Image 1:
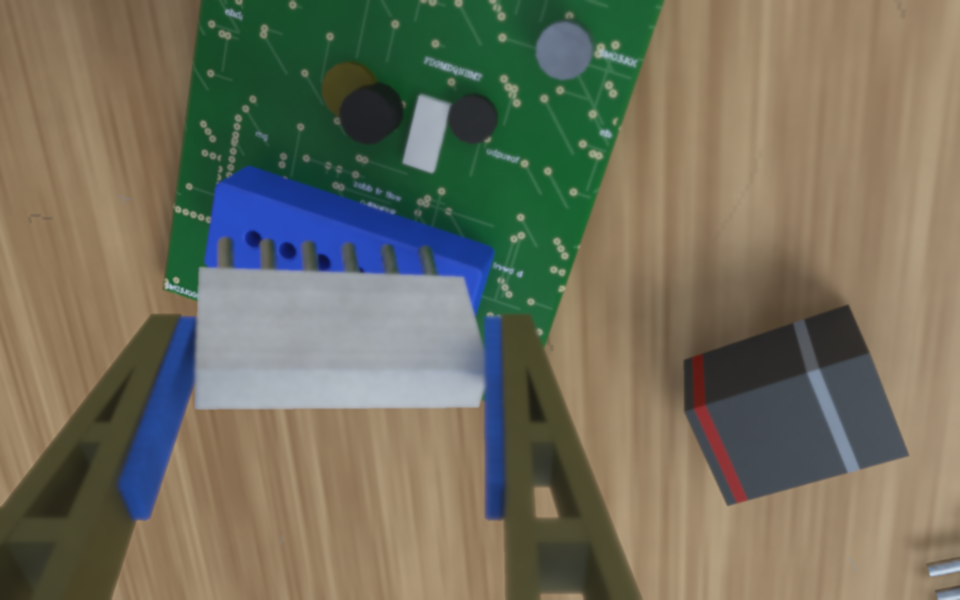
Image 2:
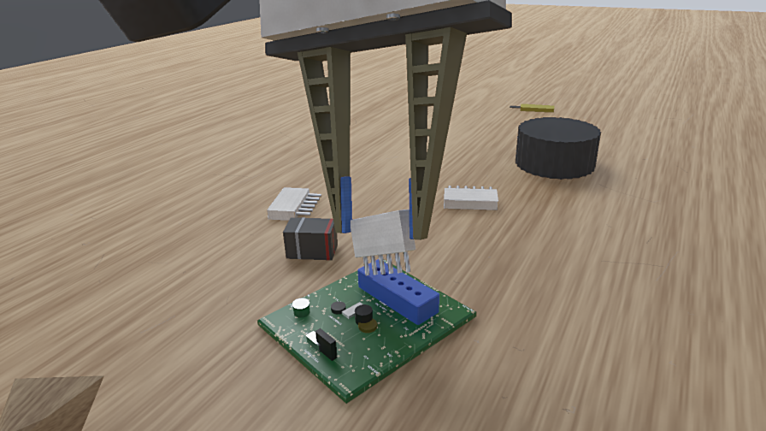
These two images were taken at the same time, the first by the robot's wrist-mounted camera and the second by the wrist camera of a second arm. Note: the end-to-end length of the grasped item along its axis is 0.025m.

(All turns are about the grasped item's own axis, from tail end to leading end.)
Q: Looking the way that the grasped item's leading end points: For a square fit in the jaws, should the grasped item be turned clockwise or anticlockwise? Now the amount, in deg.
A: 12° anticlockwise

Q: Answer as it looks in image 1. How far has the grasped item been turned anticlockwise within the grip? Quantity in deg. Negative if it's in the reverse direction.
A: -12

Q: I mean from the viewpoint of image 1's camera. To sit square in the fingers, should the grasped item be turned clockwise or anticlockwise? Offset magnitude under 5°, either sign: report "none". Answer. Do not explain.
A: anticlockwise

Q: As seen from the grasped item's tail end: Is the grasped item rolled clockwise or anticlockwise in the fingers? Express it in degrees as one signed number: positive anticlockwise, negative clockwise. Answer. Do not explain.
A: -12

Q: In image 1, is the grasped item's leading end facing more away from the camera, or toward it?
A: away
